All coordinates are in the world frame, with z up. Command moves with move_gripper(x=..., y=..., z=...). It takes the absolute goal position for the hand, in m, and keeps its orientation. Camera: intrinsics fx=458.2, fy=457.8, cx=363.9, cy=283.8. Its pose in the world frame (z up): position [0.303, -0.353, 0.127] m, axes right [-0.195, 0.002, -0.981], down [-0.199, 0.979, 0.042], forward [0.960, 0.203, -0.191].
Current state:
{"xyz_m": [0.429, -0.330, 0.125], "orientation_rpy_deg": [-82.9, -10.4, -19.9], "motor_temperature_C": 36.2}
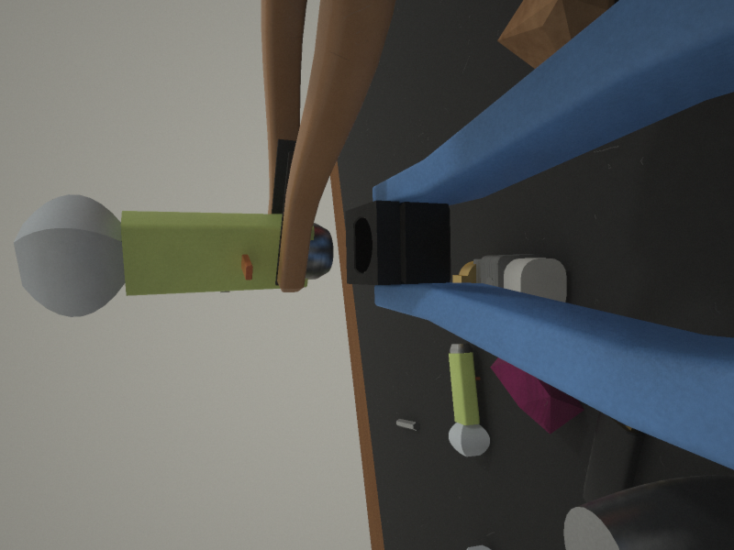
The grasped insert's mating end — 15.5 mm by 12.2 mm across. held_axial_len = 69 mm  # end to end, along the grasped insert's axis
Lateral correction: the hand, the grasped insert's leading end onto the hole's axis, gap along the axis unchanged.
move_gripper(x=0.428, y=-0.332, z=0.125)
